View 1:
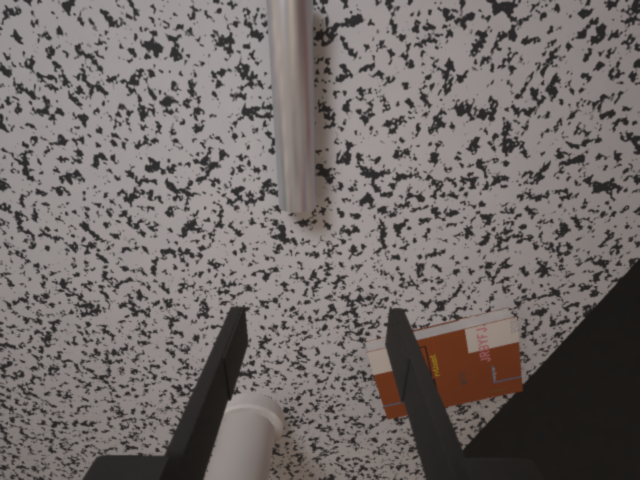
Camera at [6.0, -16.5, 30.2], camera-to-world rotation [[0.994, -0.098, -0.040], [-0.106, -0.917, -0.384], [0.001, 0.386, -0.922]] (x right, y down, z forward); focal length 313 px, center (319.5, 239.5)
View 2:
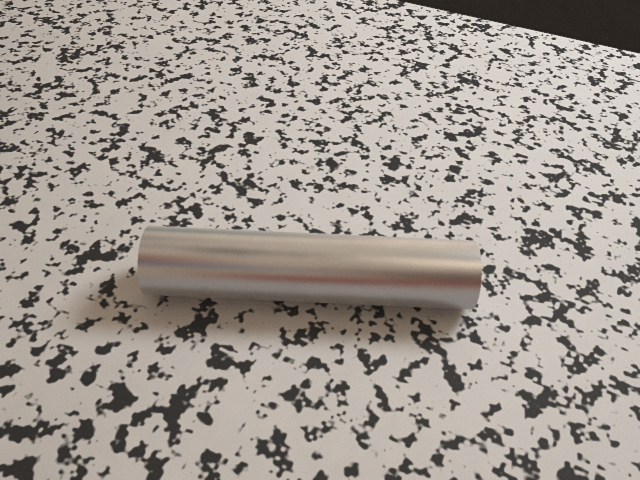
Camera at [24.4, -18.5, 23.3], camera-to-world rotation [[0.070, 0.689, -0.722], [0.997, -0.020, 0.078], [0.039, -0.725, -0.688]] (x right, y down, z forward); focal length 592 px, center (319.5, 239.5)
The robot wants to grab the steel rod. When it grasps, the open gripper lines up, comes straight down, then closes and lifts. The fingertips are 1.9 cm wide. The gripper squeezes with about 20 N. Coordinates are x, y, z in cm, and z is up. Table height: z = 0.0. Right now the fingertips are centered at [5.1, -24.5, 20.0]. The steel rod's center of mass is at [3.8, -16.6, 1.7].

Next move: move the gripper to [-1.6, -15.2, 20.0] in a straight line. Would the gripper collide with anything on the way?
No.
